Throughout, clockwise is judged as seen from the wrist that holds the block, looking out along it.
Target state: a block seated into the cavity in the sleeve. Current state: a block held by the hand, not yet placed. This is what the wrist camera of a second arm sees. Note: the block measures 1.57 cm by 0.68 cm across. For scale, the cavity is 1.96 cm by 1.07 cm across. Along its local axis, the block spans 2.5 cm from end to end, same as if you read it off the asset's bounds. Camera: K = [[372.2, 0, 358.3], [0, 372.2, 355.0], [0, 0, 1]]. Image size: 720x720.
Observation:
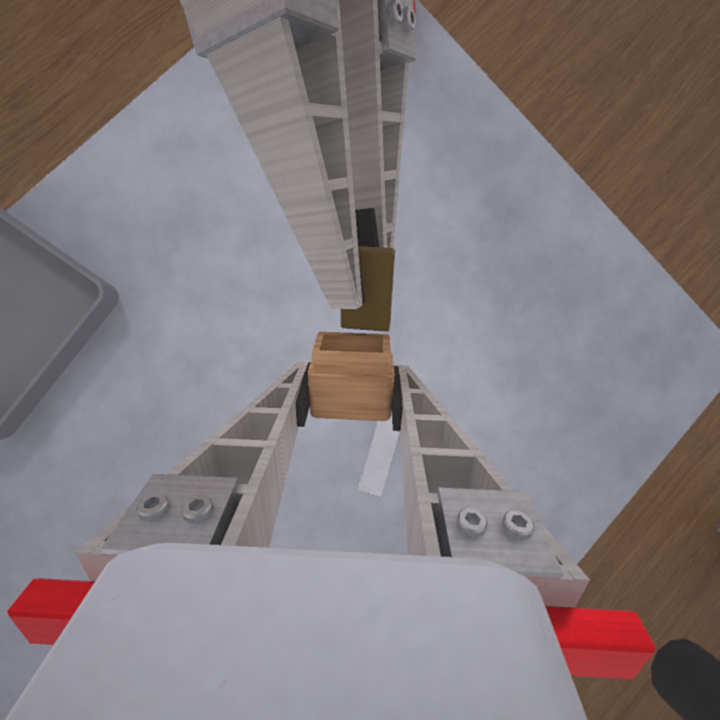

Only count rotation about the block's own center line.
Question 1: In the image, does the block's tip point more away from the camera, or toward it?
away
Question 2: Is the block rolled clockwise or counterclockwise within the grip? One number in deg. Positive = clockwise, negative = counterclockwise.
-22.8
